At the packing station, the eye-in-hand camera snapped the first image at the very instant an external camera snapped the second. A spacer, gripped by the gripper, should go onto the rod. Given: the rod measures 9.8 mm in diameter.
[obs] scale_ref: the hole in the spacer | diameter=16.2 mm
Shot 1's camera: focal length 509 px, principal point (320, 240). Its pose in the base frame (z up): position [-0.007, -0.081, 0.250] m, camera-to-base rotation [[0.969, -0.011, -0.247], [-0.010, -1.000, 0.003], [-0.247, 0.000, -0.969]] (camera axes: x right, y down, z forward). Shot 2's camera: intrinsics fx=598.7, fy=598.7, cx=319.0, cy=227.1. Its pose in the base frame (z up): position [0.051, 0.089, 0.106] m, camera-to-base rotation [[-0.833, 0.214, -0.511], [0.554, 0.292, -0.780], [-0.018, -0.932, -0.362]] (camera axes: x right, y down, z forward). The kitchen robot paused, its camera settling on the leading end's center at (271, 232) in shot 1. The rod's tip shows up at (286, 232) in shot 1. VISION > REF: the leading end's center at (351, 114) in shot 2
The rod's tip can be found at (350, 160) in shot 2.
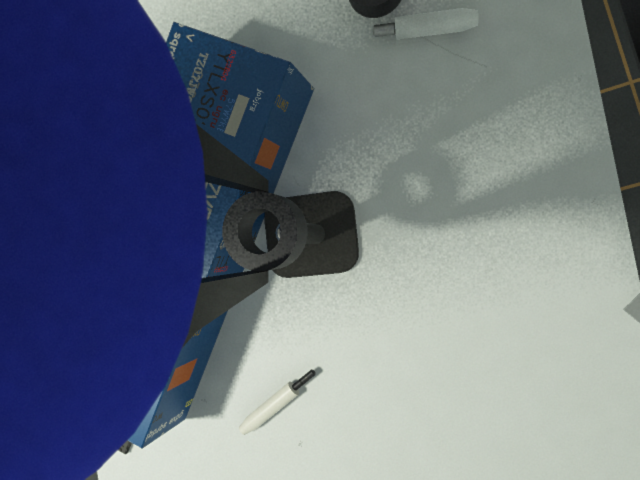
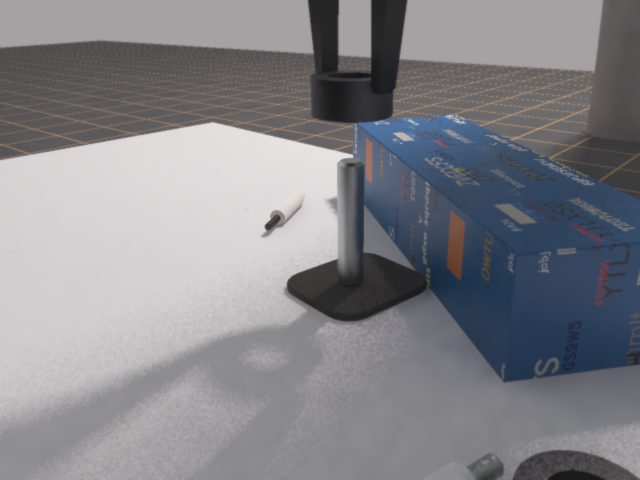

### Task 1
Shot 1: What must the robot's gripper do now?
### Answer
It's lined up and straight, so guide it straight on.
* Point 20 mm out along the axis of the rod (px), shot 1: (269, 231)
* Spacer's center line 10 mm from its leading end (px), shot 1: (262, 231)
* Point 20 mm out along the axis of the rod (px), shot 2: (350, 103)
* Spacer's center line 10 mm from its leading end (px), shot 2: (351, 85)
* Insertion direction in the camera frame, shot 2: [0.02, 0.93, 0.36]
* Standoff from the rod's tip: 16.1 mm
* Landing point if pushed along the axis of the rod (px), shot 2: (351, 160)
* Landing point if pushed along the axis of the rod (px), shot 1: (285, 232)
